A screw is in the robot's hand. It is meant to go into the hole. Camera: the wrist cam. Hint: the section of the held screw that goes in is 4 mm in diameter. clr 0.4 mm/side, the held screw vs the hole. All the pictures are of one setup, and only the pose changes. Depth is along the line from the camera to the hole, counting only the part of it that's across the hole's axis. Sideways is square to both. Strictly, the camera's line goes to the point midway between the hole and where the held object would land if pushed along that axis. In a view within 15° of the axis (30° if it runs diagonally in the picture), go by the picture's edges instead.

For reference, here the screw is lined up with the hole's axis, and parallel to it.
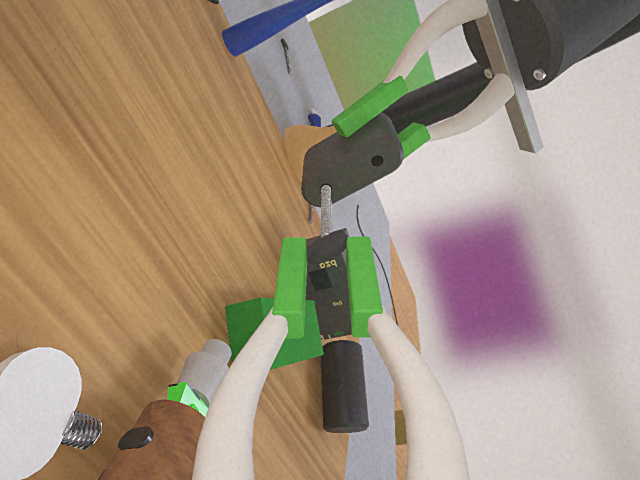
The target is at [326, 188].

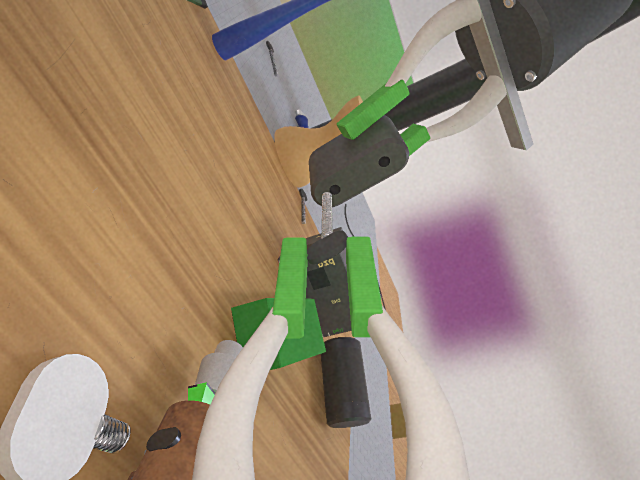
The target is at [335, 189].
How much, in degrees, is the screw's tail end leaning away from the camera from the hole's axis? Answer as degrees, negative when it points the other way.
-5
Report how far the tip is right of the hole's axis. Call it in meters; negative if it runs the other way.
-0.0037
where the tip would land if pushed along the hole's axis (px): [326, 190]

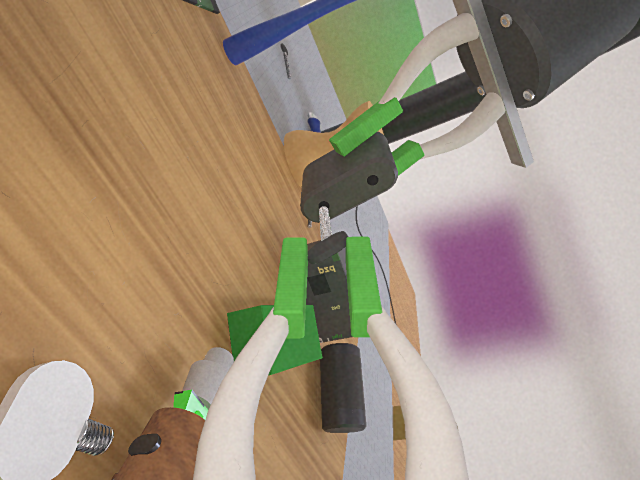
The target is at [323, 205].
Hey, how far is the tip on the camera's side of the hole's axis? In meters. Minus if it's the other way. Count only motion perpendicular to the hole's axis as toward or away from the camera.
+0.0001
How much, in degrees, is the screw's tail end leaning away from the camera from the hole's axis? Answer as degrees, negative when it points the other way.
-14
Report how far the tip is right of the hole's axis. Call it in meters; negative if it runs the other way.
-0.0001
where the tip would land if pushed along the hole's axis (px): [323, 205]

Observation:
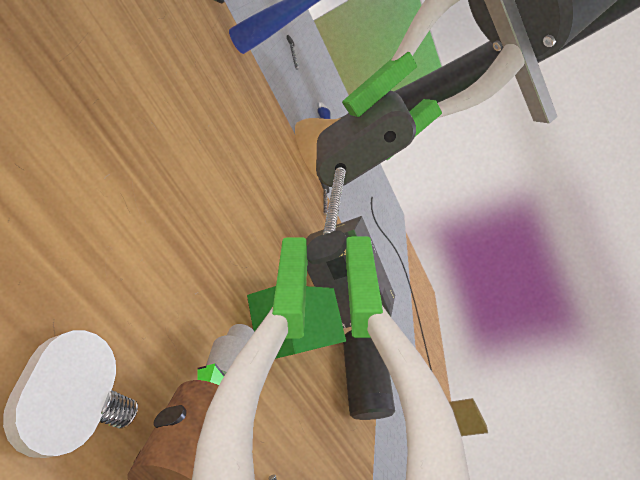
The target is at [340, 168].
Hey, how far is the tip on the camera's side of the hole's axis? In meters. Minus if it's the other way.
+0.0028
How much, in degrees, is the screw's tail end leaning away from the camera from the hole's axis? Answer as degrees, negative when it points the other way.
+12
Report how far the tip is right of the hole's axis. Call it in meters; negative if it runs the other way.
-0.0001
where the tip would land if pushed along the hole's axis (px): [339, 162]

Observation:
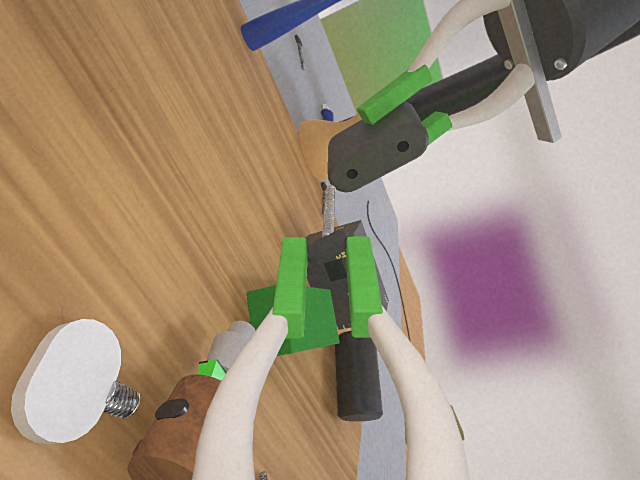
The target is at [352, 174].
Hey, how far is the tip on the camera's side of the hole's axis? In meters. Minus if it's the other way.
-0.0019
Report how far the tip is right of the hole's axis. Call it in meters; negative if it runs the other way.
-0.0089
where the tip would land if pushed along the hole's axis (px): [330, 179]

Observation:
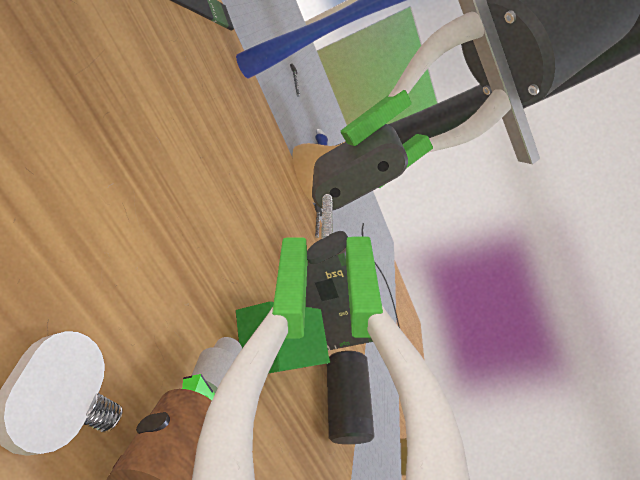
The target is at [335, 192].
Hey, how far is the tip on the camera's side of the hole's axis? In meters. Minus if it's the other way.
+0.0020
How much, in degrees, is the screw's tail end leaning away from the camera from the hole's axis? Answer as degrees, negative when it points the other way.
-2
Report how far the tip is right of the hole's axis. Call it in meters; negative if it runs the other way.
-0.0033
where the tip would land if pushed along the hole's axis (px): [327, 188]

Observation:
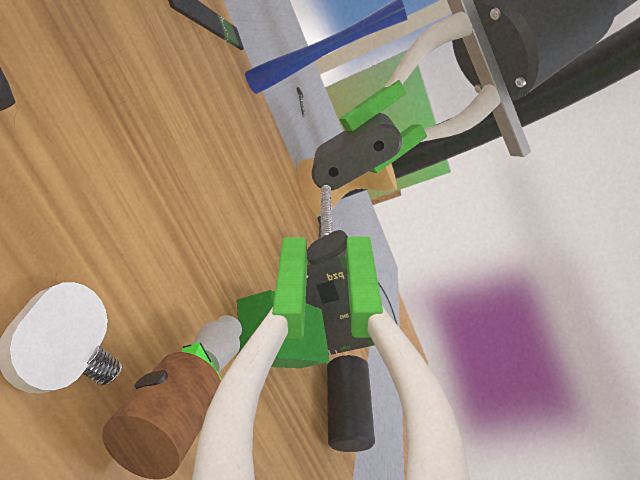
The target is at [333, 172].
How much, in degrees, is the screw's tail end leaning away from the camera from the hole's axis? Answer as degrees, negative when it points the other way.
+9
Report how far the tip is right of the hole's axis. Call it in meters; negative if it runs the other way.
-0.0029
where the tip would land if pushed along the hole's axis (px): [327, 172]

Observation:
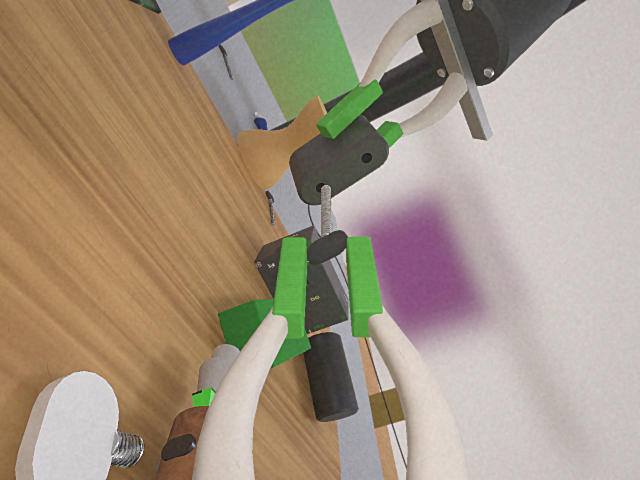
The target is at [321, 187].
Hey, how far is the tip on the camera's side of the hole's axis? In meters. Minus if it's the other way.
+0.0050
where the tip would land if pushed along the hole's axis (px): [320, 176]
